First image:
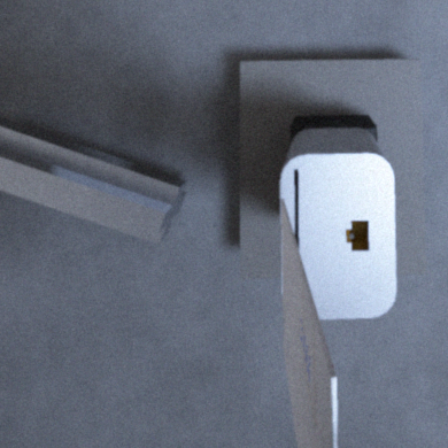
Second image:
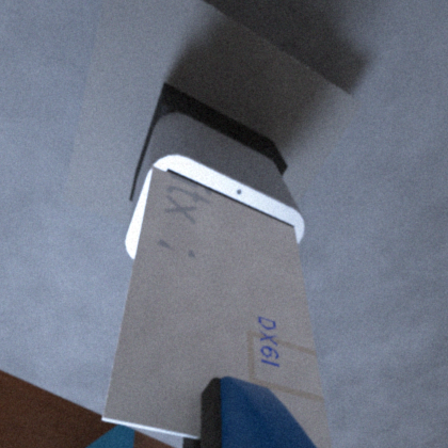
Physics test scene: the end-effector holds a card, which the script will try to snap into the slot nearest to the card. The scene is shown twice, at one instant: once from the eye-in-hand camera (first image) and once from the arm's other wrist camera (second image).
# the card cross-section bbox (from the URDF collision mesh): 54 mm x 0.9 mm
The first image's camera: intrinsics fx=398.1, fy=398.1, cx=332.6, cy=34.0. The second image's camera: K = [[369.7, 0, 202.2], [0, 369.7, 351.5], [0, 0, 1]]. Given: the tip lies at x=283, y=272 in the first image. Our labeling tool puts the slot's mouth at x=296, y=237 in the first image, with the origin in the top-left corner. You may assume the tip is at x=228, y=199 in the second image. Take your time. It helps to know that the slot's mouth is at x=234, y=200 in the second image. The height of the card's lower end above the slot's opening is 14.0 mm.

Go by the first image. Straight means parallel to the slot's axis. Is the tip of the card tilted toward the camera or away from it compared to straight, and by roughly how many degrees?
Away from the camera, 2°
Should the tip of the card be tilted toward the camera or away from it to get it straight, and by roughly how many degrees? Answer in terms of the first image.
Toward the camera, 2°
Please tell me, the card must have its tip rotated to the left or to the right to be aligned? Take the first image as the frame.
To the right.
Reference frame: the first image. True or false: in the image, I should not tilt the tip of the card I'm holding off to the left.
True
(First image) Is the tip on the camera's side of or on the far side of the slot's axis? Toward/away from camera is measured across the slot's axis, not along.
Far side
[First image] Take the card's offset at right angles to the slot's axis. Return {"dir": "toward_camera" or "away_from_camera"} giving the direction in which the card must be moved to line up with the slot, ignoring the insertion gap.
{"dir": "toward_camera"}
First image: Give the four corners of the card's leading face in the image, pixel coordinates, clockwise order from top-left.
x=281, y=202, x=283, y=201, x=285, y=343, x=283, y=344
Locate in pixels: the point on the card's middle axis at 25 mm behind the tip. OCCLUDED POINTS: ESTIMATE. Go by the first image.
x=291, y=314
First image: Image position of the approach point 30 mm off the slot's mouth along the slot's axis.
x=291, y=278
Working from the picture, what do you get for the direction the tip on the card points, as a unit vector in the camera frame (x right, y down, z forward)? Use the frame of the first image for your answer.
[-0.22, 0.06, 0.97]
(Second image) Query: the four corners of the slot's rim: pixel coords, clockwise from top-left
x=169, y=168, x=293, y=225, x=291, y=229, x=167, y=172
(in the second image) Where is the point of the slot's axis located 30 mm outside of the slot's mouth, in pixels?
x=244, y=240
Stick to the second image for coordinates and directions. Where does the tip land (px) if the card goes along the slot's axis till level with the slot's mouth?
x=224, y=183
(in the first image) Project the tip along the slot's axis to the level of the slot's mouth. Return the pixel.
x=286, y=253
